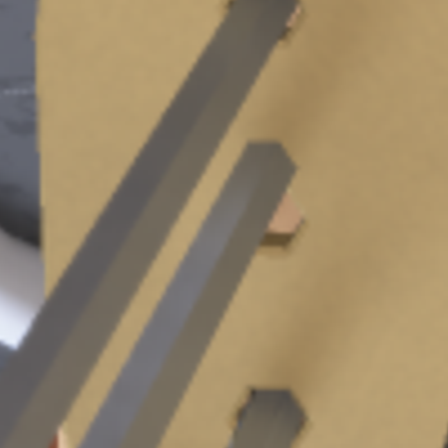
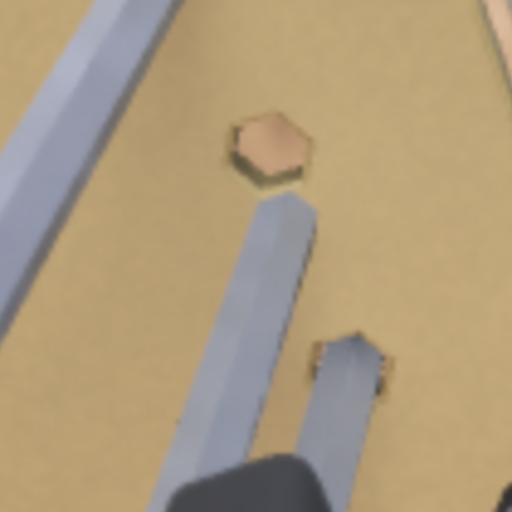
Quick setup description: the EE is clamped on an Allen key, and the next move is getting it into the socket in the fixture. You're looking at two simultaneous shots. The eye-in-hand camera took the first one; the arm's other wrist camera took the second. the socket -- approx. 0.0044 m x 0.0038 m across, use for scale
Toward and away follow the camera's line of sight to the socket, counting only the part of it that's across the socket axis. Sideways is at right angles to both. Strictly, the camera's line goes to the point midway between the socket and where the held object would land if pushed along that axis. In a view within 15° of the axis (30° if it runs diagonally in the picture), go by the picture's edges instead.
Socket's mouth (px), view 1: [266, 220]
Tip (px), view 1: [266, 166]
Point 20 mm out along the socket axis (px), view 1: [192, 370]
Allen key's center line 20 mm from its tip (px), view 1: [192, 306]
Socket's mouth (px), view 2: [268, 155]
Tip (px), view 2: [286, 221]
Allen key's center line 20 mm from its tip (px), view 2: [234, 378]
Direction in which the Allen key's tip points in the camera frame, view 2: [0.00, -0.31, 0.95]
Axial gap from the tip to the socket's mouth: 0.6 mm
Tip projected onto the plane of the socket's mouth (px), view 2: [288, 217]
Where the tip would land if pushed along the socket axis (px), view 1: [267, 162]
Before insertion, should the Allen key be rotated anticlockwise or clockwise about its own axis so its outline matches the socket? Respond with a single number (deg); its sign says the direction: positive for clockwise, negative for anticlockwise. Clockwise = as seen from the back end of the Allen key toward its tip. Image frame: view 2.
+3
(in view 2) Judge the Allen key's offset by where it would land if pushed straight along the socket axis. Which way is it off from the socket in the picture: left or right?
Right
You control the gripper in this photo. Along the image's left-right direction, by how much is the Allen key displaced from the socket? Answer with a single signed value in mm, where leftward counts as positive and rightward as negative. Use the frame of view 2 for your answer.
-2.2 mm
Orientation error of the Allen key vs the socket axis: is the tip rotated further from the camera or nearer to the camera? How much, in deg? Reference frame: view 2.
Nearer, 1 degree
